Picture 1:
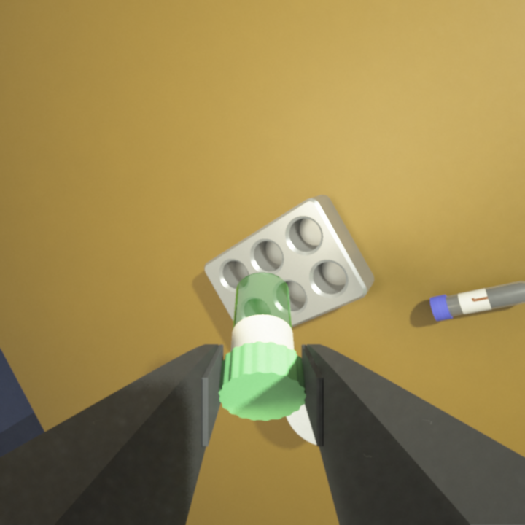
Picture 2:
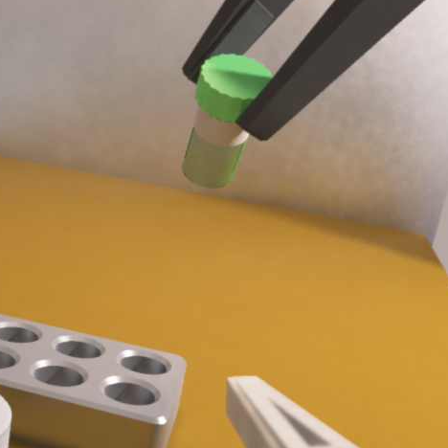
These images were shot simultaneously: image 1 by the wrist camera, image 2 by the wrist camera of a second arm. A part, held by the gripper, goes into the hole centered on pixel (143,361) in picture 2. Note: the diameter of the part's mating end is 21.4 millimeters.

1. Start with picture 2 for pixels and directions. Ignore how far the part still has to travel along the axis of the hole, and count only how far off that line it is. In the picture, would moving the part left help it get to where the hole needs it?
Yes

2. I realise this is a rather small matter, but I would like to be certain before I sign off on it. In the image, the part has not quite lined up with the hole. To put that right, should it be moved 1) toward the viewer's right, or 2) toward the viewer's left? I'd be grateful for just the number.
2

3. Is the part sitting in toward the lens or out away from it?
in

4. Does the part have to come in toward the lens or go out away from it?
out

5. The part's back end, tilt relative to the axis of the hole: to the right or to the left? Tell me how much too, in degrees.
5° right

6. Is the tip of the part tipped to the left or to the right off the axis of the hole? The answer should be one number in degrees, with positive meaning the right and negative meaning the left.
-5

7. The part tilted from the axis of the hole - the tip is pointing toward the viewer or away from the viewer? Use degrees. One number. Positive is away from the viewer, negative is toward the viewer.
34

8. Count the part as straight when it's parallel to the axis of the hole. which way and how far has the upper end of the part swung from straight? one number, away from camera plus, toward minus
-34°
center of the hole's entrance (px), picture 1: (303, 235)
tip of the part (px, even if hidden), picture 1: (262, 290)
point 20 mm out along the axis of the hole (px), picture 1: (291, 242)
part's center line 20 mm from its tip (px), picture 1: (262, 328)
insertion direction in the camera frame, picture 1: [0.45, -0.26, 0.85]
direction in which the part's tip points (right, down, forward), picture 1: [0.00, -0.62, 0.78]
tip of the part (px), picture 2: (206, 171)
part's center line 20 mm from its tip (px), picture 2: (218, 134)
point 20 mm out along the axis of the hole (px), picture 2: (150, 322)
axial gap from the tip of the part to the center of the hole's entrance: 94.4 mm
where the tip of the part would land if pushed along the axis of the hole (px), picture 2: (169, 378)
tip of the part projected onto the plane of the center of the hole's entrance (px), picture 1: (330, 241)
